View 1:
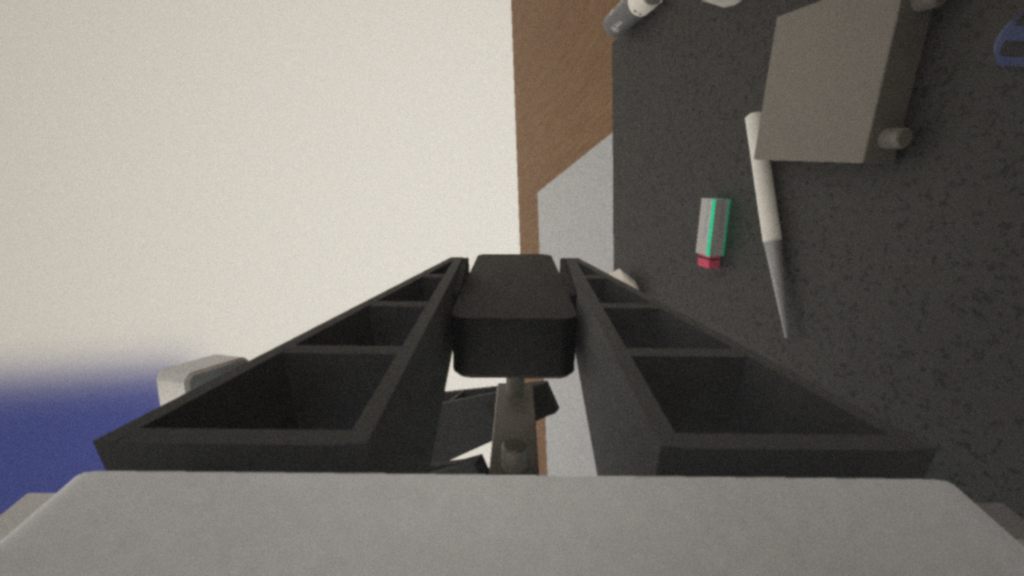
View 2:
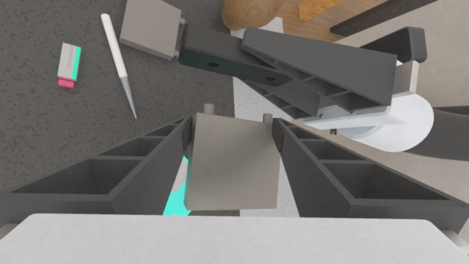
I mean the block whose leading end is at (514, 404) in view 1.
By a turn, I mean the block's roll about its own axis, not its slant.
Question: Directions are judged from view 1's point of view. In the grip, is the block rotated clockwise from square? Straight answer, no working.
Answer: No
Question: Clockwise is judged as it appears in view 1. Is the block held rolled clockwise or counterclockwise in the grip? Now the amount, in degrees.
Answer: Counterclockwise, 21 degrees
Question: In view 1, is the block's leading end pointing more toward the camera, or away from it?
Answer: Toward
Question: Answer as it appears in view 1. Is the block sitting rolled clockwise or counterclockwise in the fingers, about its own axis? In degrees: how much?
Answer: Counterclockwise, 21 degrees
